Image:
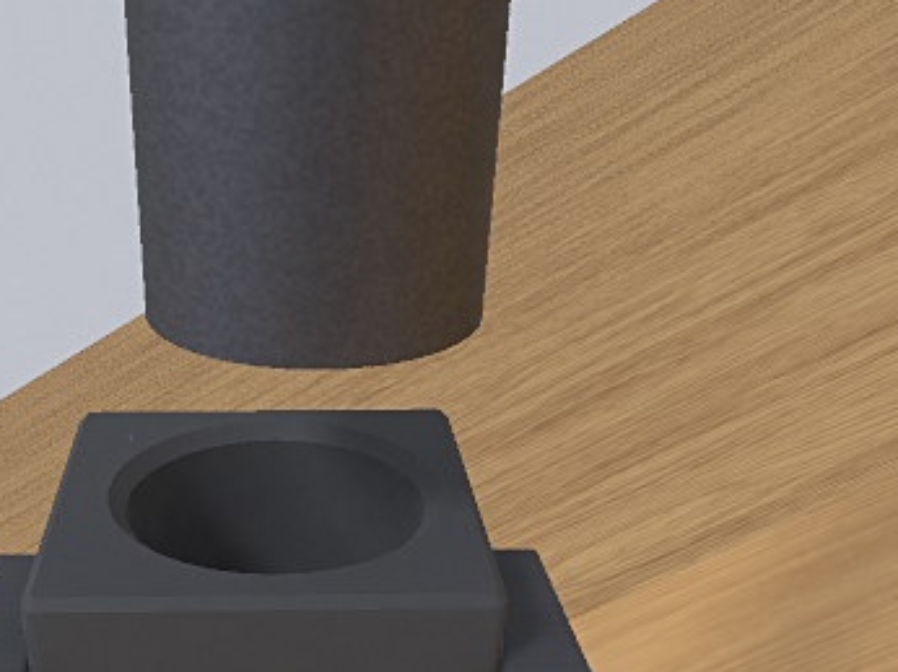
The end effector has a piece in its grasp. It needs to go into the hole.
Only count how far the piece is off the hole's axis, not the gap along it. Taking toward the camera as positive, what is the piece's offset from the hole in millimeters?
5 mm
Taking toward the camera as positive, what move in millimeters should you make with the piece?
-5 mm
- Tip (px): (313, 308)
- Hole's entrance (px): (275, 488)
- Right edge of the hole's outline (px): (424, 488)
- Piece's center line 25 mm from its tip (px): (316, 51)
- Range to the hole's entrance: 14.3 cm
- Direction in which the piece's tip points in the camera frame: [0.00, 0.85, 0.53]
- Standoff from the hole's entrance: 24 mm
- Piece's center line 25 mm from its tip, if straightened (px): (316, 51)
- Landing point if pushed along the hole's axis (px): (311, 509)
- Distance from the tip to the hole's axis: 7 mm
